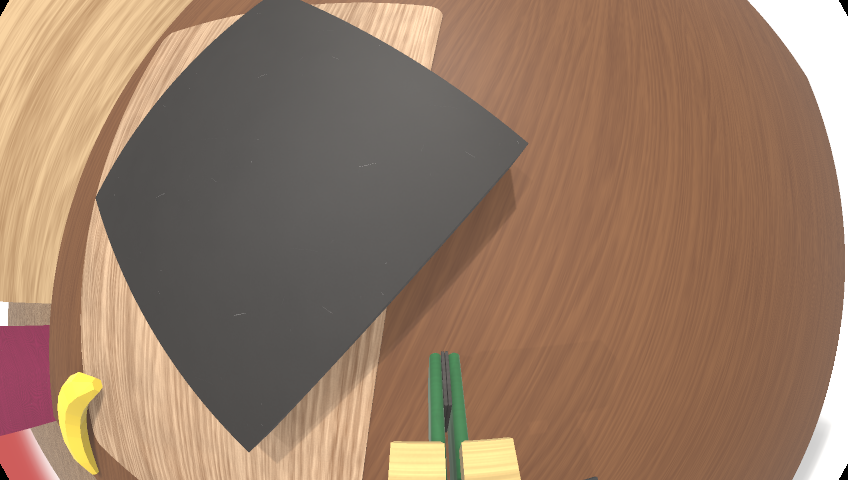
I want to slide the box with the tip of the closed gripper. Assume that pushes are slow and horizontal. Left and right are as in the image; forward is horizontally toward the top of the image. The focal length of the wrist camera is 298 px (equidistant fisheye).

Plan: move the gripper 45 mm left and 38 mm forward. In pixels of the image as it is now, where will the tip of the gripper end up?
[328, 270]

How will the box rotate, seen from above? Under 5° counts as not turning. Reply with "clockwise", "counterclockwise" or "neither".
neither

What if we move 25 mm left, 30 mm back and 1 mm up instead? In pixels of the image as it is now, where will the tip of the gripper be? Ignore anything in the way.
[381, 433]
